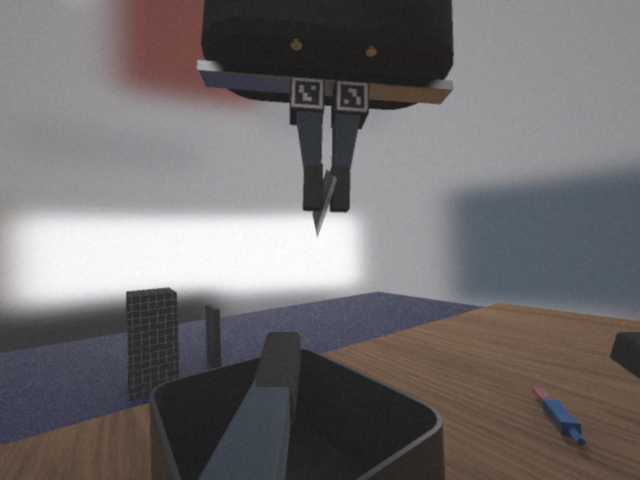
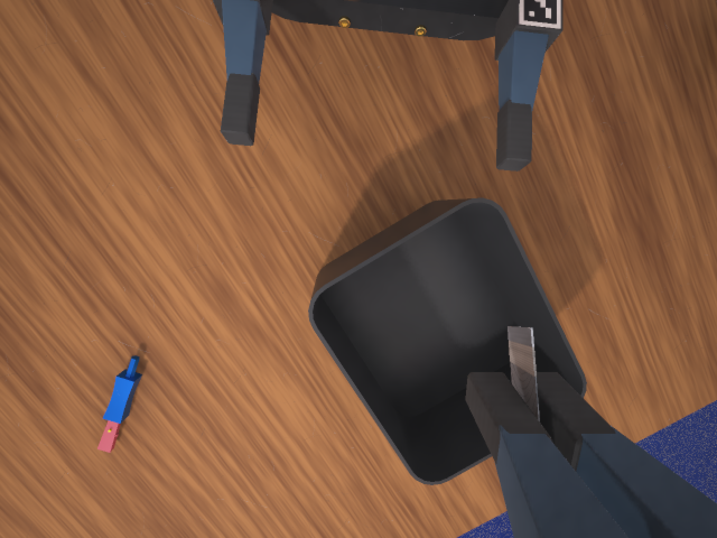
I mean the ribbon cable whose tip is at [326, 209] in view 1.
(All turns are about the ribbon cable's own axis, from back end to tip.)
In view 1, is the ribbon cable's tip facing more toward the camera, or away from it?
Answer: Toward
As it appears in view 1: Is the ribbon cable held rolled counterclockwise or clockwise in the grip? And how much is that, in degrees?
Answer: Clockwise, 15°
